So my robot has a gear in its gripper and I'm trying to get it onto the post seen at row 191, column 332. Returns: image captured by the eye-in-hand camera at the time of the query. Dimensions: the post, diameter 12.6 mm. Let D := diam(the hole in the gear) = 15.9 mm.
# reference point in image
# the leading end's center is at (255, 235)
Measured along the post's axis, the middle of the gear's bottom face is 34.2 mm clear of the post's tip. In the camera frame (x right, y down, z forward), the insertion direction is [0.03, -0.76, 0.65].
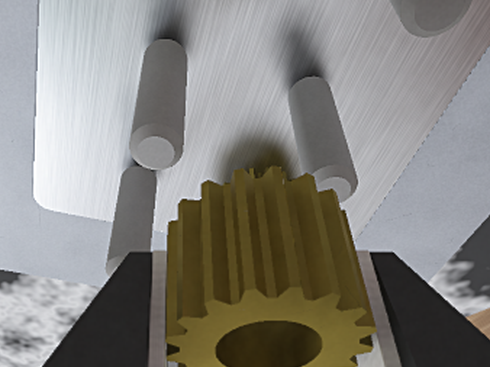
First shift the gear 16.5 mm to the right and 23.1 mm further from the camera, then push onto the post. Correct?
No. Swing the gear's back end 4° nearer to the camera, pivoting on its leading end. Then make that move, and guide it straight on.
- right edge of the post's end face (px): (350, 187)
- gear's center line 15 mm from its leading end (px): (263, 305)
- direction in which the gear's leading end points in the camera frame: [0.00, -0.80, 0.60]
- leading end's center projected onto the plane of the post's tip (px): (245, 126)
